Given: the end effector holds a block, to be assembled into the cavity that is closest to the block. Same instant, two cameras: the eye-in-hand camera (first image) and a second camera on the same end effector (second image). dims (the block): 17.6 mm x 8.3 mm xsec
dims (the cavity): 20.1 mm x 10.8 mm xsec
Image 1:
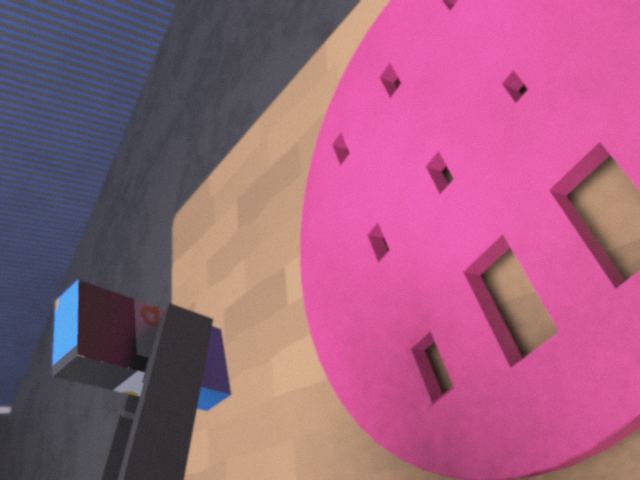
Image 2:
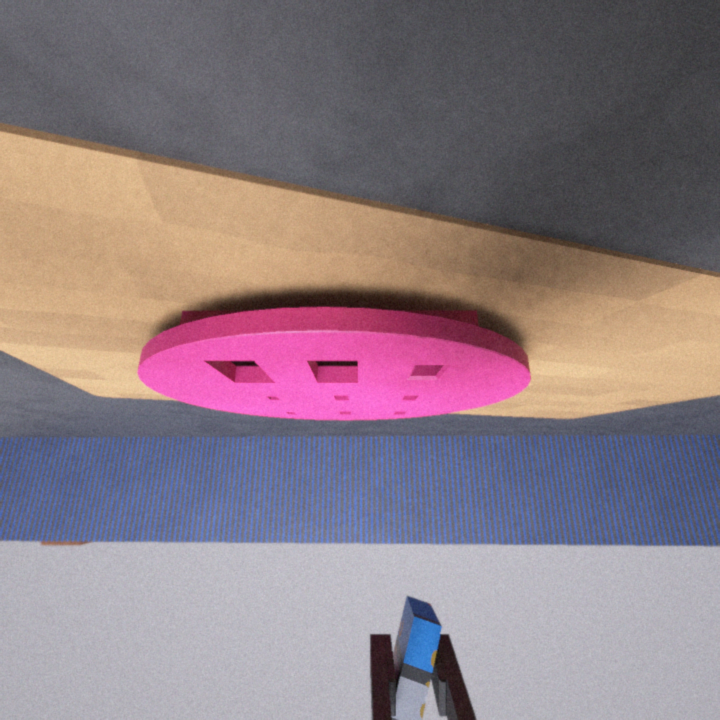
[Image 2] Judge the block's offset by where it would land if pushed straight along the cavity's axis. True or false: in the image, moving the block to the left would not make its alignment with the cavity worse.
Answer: False
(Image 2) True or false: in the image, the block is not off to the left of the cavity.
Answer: False
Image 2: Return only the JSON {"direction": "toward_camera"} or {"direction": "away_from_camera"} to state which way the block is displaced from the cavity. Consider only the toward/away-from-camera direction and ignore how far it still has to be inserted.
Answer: {"direction": "toward_camera"}
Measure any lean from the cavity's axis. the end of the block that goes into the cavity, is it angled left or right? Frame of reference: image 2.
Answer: right
